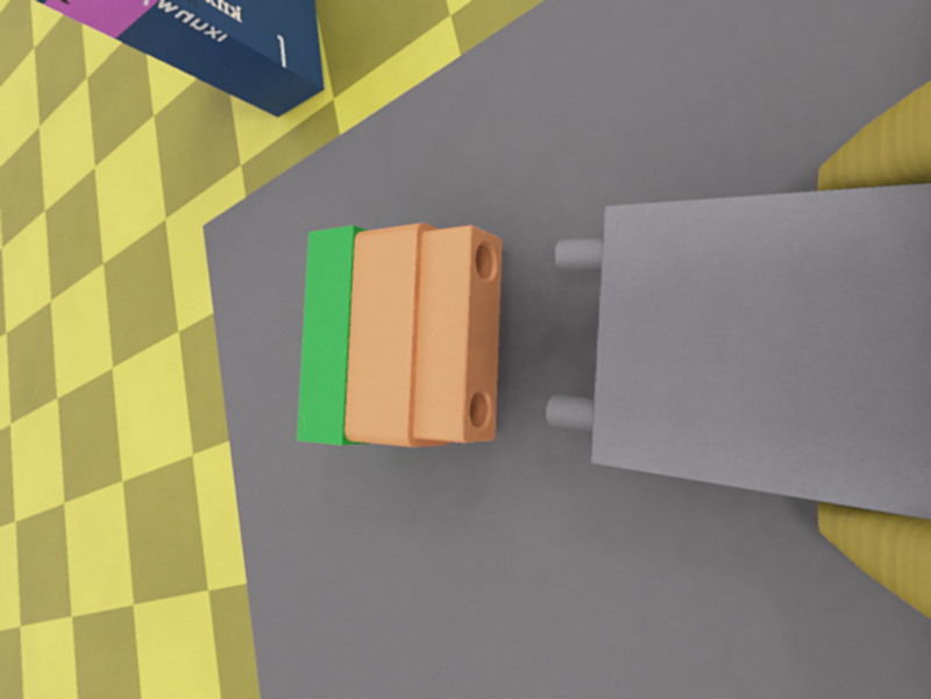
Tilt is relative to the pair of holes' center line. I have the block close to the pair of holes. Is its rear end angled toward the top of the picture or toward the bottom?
Bottom
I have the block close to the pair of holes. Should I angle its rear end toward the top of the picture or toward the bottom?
Top
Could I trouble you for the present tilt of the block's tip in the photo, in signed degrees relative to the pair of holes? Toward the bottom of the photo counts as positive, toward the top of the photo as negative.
-3.7°
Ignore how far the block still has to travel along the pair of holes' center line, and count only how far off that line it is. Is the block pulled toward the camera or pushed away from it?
pushed
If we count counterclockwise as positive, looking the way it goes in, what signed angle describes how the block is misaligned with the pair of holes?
4.6°
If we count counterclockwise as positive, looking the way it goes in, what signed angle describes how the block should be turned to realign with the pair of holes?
-4.6°
